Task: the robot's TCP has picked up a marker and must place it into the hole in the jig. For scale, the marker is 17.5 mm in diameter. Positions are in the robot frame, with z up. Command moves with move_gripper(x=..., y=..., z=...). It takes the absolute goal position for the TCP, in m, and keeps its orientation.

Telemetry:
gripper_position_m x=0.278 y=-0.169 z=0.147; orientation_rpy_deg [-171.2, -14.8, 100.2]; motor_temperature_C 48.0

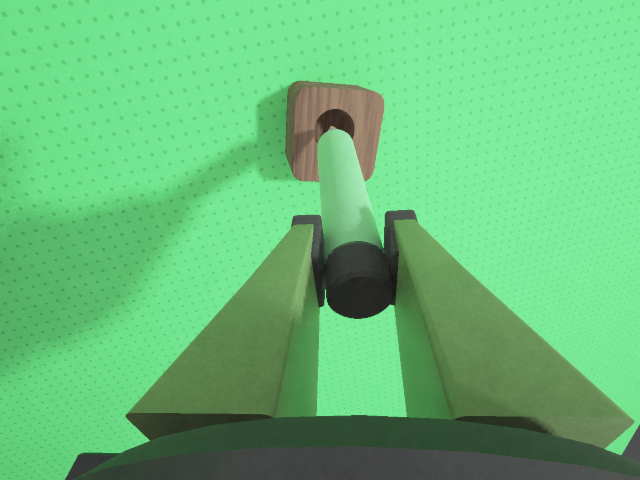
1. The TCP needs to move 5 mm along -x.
move_gripper(x=0.273, y=-0.169, z=0.147)
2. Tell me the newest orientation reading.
[-171.2, -14.8, 100.2]
